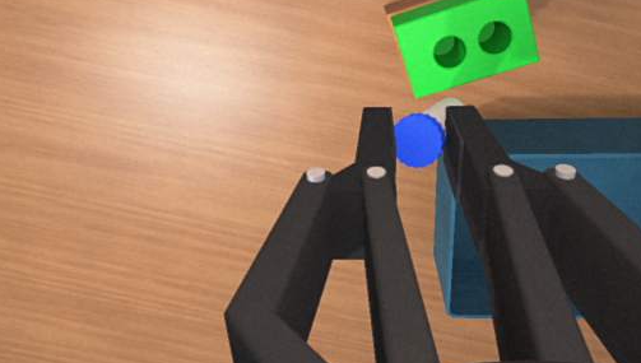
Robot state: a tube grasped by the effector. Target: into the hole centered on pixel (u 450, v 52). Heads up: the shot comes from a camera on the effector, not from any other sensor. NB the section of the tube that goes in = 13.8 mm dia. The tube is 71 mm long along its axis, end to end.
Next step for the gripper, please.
Tilt the tube's rear end 19.3° right and 10.2° down in the image, pivoting on its tip. Move the tube 25.4 mm up in the image. Then guide it straight in.
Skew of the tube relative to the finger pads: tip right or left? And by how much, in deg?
18.9° right
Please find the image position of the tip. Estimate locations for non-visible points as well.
(450, 112)
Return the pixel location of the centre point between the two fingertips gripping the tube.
(417, 134)
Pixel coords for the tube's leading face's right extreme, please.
(464, 112)
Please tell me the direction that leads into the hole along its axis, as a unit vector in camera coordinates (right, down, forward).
[0.03, -0.32, 0.95]
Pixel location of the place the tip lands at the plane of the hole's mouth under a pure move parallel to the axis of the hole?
(446, 104)
